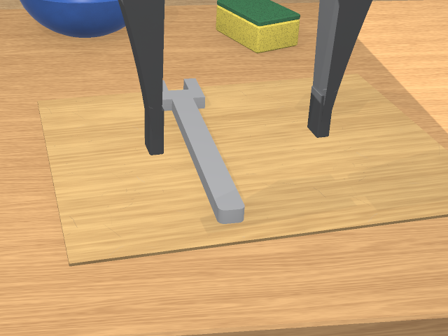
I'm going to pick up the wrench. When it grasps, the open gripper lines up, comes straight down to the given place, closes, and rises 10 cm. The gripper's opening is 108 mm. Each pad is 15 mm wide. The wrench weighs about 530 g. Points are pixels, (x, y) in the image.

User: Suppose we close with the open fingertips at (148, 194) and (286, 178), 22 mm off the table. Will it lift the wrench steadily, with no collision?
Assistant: No.
